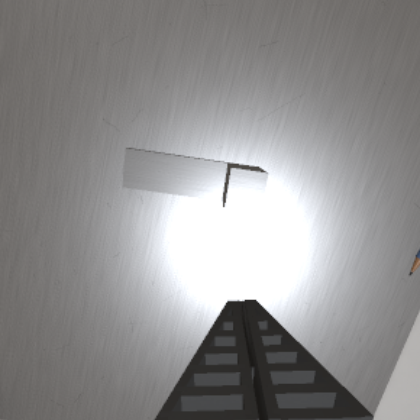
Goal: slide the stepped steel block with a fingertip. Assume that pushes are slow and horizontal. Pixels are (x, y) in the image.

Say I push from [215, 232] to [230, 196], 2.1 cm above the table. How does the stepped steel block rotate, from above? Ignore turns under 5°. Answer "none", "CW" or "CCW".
CCW
